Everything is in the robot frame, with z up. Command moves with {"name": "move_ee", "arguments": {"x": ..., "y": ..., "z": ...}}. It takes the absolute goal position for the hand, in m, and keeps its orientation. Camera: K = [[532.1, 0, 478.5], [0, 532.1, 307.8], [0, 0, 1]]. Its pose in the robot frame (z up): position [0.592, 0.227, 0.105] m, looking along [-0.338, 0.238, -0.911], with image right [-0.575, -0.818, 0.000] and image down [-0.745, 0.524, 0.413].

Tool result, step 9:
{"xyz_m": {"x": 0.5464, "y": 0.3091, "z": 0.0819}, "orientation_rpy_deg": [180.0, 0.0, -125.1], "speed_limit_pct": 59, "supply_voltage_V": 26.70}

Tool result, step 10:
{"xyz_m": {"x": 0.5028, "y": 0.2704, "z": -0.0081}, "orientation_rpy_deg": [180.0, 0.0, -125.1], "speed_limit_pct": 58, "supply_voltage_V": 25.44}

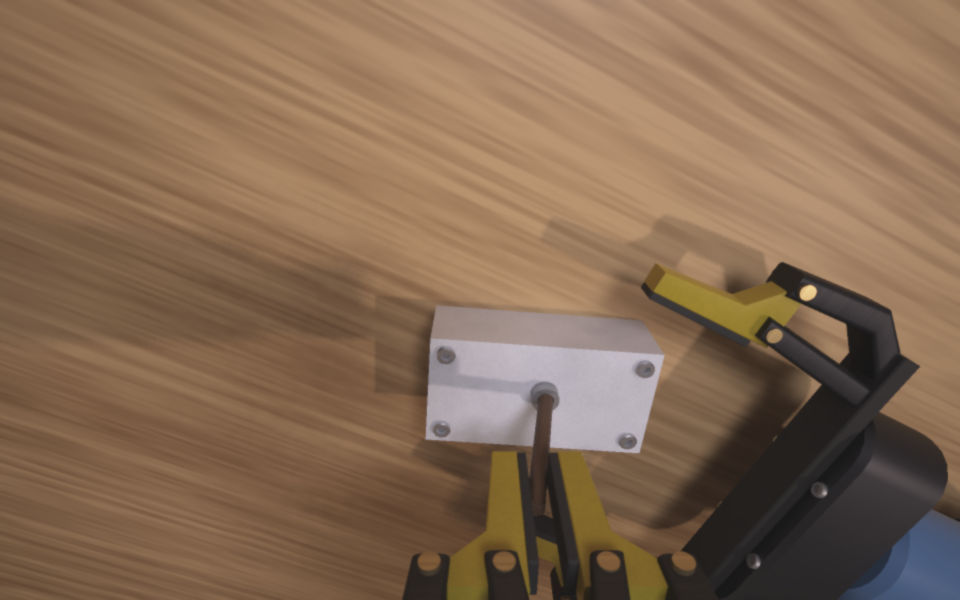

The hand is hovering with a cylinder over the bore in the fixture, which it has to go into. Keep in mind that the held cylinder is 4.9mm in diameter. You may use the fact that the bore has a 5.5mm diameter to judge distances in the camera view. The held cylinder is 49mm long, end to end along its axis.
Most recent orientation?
[180.0, 0.0, -125.1]
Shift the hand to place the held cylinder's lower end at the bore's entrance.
{"name": "move_ee", "arguments": {"x": 0.5021, "y": 0.2708, "z": -0.0087}}
